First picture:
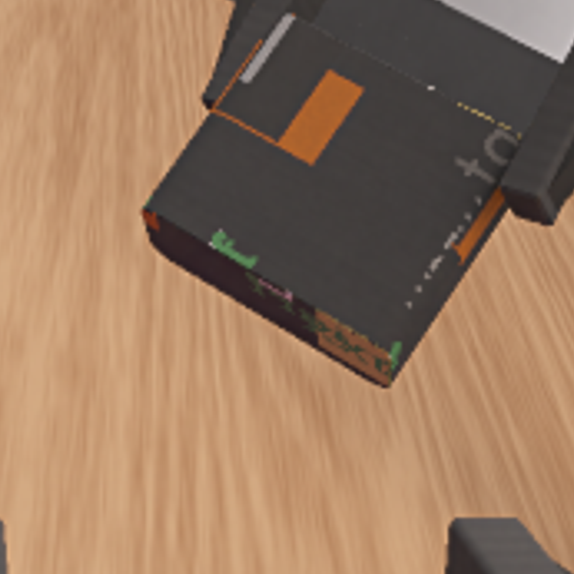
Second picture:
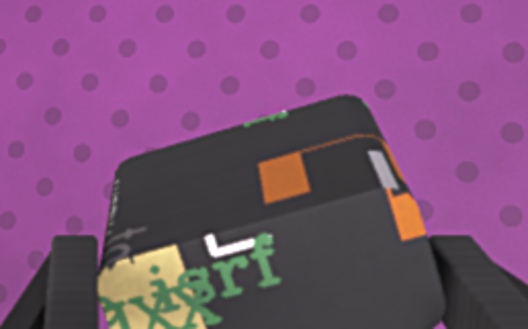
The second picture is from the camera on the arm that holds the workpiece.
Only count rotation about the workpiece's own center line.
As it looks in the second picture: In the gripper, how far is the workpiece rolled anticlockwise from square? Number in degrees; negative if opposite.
19
